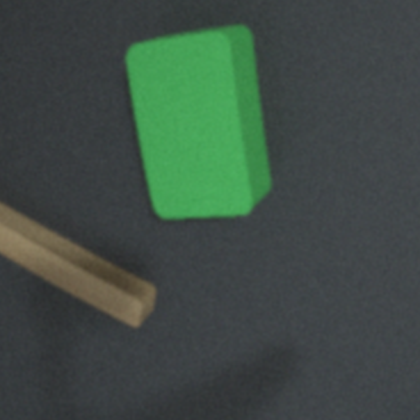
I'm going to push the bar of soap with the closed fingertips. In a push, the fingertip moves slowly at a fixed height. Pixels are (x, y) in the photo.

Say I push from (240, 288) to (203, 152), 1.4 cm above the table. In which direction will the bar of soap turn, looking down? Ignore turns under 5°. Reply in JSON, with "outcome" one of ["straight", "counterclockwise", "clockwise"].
{"outcome": "straight"}
